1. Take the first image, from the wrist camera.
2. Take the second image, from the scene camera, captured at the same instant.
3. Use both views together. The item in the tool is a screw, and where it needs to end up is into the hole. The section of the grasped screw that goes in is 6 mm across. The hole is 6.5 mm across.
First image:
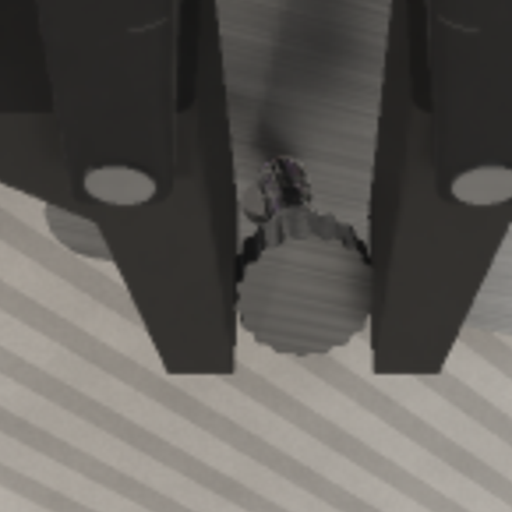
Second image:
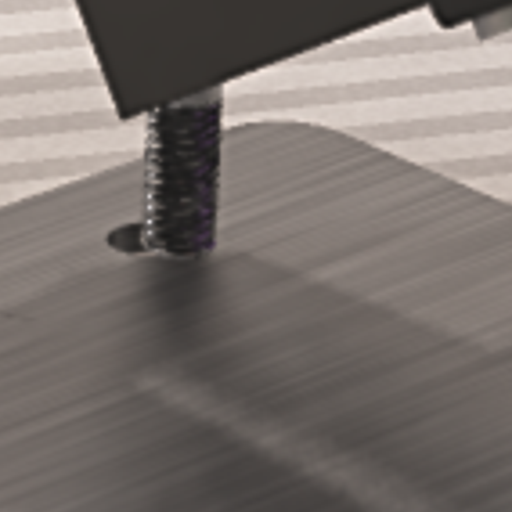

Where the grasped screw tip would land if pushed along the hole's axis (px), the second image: [178, 257]
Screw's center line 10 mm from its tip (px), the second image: [183, 124]
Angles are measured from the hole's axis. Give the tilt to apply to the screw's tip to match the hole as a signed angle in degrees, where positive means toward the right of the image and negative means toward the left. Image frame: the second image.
+2°
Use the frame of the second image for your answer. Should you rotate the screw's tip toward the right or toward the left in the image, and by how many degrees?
Toward the right, 2°
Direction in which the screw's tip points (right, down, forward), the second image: [-0.03, 0.91, 0.42]
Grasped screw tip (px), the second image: [178, 245]
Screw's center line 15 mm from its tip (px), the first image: [295, 241]
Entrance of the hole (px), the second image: [148, 238]
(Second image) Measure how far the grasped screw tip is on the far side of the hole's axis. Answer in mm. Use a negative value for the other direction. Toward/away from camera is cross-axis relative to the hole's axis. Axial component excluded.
-3.4
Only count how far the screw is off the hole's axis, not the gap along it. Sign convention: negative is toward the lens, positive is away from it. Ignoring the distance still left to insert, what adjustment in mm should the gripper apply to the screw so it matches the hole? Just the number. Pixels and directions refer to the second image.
3.4
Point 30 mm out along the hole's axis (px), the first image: [302, 348]
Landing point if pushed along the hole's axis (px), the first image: [281, 174]
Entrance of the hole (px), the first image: [267, 202]
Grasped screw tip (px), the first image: [282, 178]
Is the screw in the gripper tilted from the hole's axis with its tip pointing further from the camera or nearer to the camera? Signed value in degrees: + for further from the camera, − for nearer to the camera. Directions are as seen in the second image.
-1
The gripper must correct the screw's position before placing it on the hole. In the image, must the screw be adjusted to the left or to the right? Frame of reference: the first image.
To the left
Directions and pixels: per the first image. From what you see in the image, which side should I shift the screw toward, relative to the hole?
The left
